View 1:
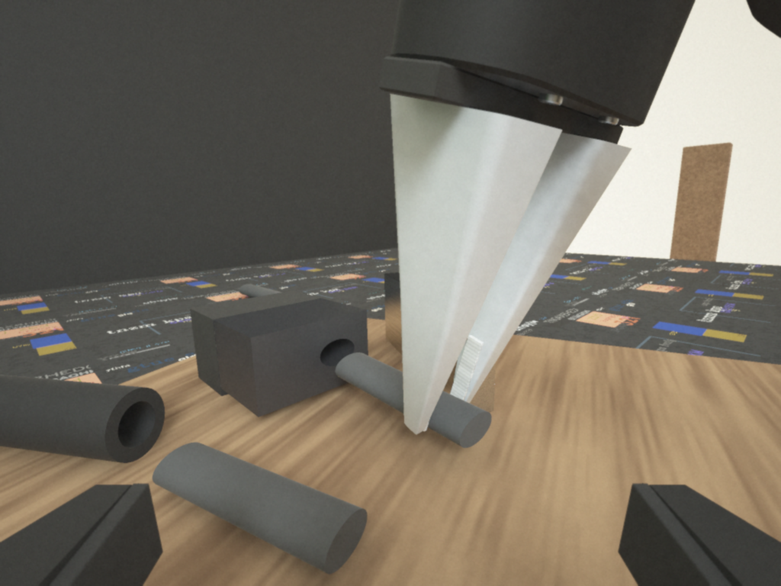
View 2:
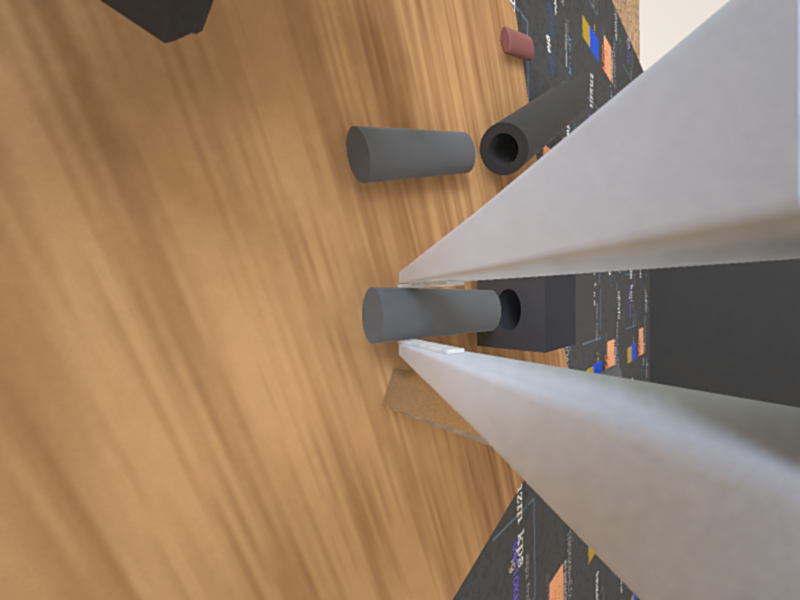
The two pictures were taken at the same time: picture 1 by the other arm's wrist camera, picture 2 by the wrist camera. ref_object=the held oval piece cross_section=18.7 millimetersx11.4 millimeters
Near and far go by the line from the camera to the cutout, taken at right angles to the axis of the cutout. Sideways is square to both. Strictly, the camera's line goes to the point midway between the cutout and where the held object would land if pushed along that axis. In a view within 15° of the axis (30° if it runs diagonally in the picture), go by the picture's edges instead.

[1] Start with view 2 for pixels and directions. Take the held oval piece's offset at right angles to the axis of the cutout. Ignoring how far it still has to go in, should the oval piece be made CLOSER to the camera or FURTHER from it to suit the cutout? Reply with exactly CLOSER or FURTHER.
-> CLOSER
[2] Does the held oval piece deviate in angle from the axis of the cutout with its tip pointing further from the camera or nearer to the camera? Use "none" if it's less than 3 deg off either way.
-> Nearer
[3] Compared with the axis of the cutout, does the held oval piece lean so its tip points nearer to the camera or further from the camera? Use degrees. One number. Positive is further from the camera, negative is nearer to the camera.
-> -4
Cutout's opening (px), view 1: (337, 352)
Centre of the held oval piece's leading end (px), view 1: (351, 365)
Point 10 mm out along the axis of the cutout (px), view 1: (350, 357)
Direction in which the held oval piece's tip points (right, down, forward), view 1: [-0.69, -0.20, 0.70]
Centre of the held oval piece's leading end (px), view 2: (490, 310)
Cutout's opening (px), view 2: (508, 309)
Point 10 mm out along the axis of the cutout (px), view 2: (497, 310)
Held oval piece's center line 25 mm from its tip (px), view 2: (455, 311)
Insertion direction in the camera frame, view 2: [0.70, 0.00, 0.71]
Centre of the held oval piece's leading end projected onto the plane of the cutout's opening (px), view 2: (501, 309)
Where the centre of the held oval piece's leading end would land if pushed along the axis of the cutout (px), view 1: (338, 359)
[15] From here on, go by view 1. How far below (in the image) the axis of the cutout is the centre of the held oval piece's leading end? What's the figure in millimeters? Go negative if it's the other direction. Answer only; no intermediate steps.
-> 3.0
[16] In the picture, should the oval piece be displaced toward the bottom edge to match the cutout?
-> No
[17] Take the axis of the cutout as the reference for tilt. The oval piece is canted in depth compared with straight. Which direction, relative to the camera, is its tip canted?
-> Toward the camera
